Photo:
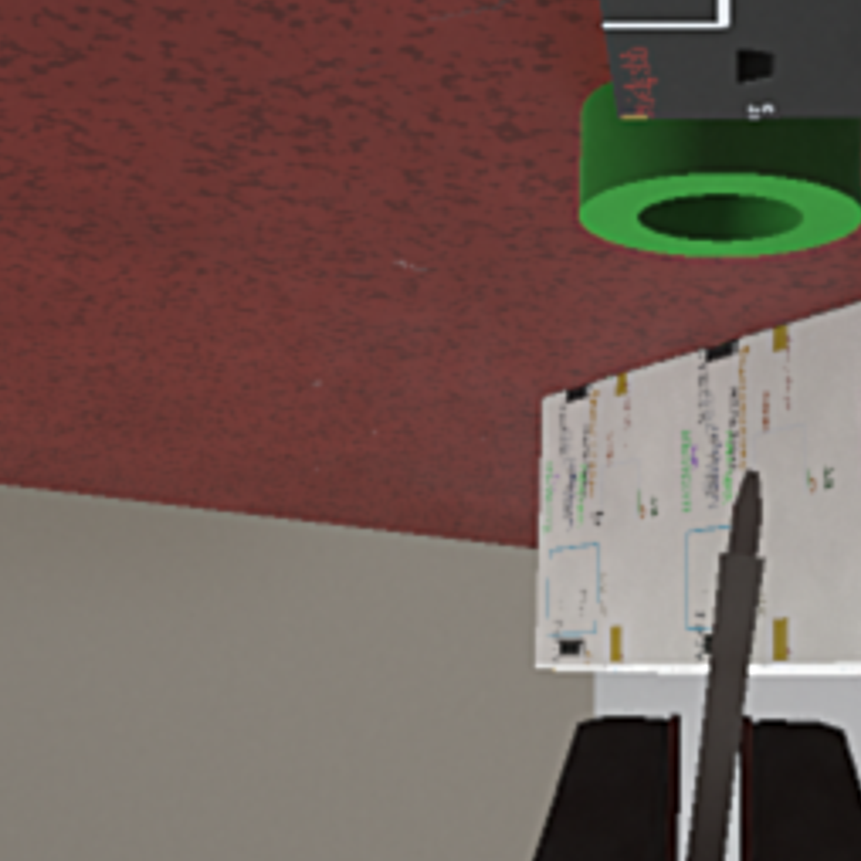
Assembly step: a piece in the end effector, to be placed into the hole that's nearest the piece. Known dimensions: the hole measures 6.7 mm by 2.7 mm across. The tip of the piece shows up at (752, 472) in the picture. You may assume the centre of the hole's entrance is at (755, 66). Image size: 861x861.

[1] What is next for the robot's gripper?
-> Tilt the piece's back end 7° right, pivoting on its tip. Shift the piece 3.7 mm to the near side. Then guide it straight in.

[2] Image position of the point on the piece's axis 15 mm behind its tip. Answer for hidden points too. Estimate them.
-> (726, 683)

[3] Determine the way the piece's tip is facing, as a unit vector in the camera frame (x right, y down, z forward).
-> [0.14, -0.97, 0.18]

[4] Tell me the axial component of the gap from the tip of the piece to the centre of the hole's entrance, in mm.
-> 29.4

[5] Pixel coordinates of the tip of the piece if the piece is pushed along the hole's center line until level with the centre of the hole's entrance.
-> (753, 85)

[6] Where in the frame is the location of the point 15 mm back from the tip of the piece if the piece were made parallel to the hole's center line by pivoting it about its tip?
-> (751, 685)
